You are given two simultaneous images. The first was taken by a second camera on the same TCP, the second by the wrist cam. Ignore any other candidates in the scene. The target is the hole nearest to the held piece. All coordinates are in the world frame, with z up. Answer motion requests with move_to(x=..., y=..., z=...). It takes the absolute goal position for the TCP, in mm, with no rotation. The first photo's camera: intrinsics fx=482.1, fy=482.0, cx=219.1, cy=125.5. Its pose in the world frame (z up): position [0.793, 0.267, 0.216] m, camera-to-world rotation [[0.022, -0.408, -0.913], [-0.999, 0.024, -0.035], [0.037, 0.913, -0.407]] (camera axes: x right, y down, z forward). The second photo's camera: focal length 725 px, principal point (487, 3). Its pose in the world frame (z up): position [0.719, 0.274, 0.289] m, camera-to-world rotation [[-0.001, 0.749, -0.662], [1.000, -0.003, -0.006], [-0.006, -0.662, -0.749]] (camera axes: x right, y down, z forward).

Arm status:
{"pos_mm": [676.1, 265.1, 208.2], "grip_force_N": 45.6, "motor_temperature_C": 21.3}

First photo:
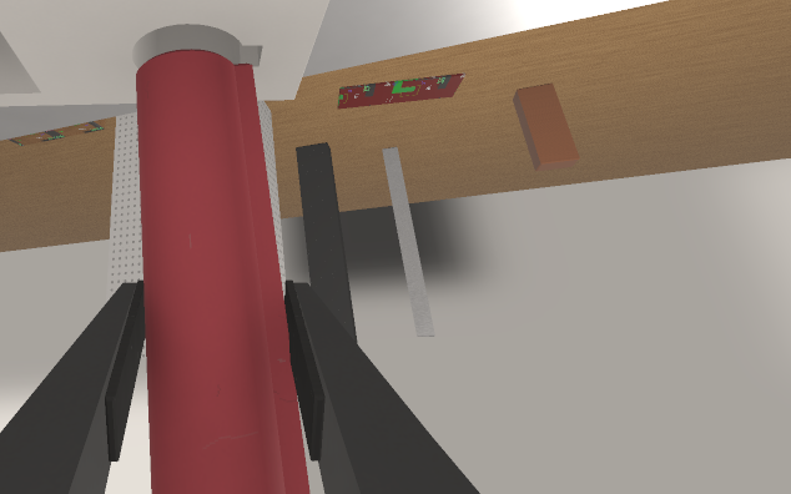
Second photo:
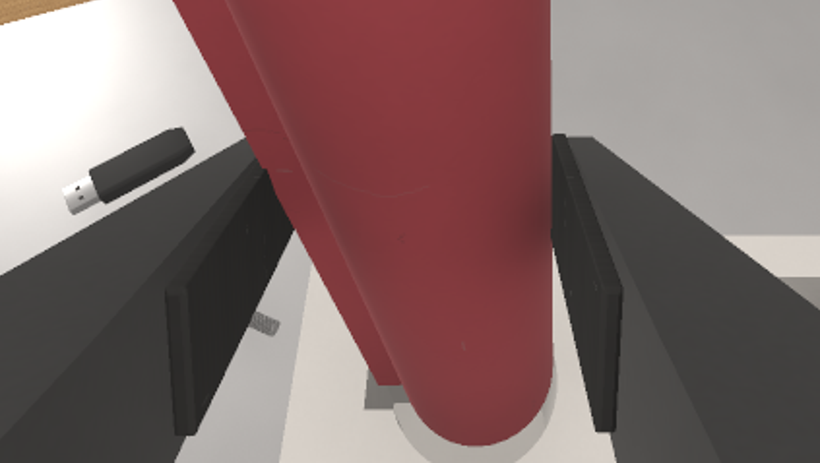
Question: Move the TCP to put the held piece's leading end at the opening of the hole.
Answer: move_to(x=677.3, y=264.2, z=204.5)
